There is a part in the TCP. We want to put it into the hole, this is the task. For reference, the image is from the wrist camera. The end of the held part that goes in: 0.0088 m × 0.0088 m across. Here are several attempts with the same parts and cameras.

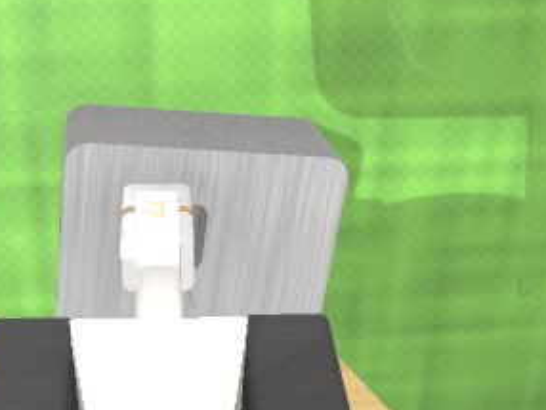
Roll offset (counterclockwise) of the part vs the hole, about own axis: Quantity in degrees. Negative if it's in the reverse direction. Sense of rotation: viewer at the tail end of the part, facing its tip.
7
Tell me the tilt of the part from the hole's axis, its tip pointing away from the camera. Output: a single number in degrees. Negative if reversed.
-9
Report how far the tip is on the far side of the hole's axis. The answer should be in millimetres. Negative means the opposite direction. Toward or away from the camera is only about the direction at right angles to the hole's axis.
-4.9
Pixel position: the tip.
(157, 210)
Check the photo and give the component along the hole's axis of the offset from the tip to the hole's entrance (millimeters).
1.5 mm

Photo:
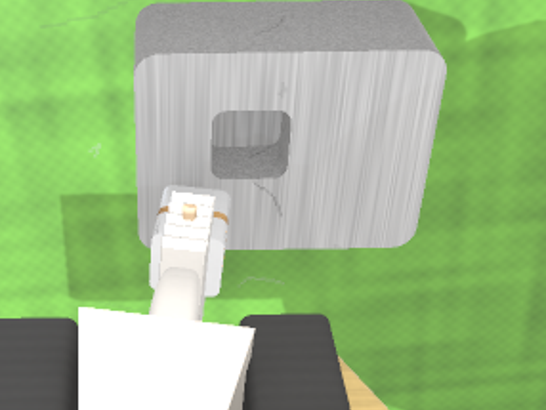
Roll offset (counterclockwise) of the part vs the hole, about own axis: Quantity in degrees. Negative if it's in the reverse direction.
-3
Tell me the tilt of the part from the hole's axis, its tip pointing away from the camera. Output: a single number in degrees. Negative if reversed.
2
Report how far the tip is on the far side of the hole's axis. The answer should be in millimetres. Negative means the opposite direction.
8.2
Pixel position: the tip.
(195, 214)
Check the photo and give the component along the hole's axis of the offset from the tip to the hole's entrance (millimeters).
1.9 mm

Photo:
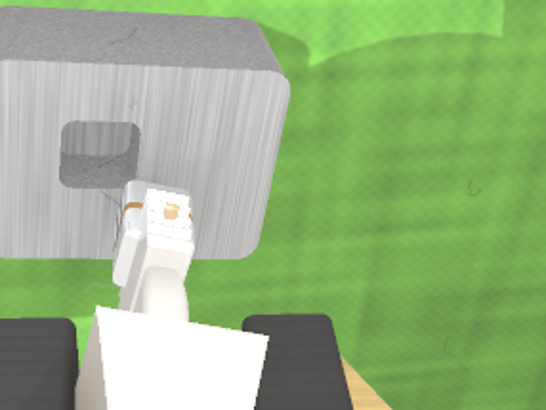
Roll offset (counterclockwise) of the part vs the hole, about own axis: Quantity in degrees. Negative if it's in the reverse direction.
-7
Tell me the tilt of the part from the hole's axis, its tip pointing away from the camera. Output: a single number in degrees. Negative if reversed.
2
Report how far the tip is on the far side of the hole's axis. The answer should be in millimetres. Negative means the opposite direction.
8.7
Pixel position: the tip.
(152, 210)
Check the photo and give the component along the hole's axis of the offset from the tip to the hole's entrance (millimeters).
1.7 mm

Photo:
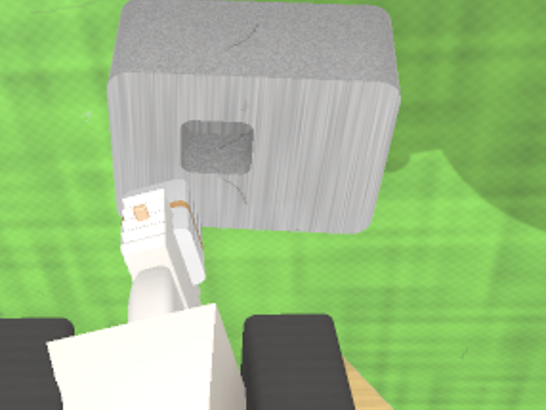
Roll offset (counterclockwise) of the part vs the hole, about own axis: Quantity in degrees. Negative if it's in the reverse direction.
16
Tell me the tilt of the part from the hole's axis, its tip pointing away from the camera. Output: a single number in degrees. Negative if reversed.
14
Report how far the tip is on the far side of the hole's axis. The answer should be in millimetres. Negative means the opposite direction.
1.6
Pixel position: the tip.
(162, 210)
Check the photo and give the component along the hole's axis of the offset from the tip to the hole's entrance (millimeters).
10.9 mm

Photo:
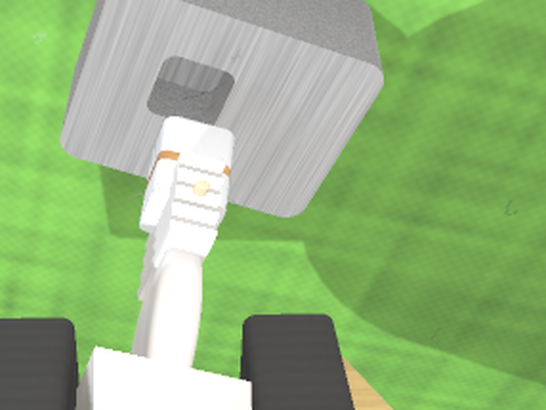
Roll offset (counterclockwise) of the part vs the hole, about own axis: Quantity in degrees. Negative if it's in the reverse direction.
4
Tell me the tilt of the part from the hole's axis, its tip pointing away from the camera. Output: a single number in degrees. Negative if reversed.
-11
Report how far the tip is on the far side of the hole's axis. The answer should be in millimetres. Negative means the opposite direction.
-1.7
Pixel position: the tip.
(192, 143)
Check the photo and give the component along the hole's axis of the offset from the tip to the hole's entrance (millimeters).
12.5 mm

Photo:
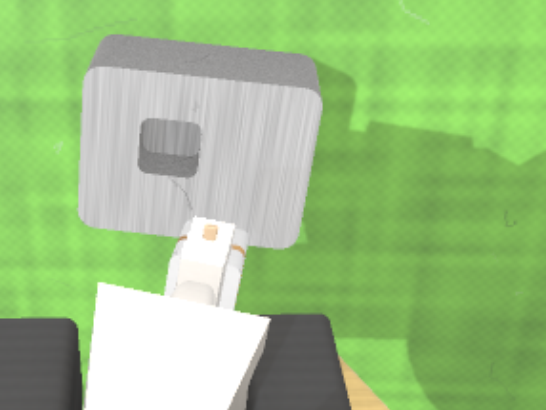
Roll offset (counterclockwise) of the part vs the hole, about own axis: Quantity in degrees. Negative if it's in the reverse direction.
-2
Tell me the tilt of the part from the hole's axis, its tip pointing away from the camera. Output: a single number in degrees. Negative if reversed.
5
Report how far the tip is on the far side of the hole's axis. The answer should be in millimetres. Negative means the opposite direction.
0.3
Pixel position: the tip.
(212, 252)
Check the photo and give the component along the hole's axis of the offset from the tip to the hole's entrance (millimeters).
30.5 mm

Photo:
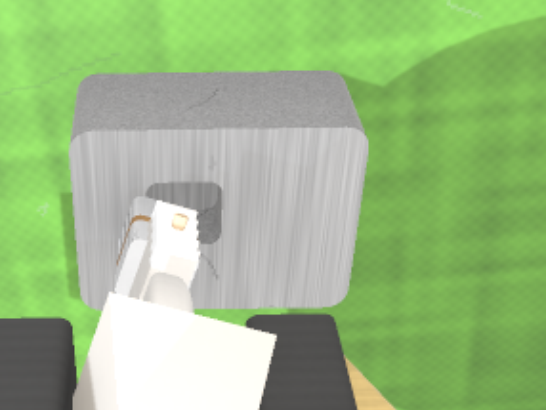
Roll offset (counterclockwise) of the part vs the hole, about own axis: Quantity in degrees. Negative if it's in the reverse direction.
-18
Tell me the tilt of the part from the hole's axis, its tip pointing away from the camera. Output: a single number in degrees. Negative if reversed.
5
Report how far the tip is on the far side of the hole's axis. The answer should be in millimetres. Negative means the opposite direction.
1.8
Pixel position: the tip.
(157, 228)
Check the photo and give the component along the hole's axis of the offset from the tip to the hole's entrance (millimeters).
0.6 mm

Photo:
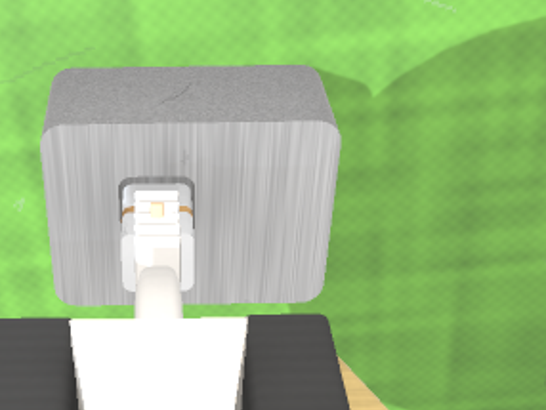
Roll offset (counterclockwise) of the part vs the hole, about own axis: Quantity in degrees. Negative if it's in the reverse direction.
0
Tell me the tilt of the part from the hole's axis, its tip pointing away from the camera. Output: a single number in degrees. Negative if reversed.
0
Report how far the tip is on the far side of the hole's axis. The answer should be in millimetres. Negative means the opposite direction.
0.0
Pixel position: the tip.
(157, 210)
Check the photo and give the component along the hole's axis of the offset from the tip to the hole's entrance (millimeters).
0.4 mm
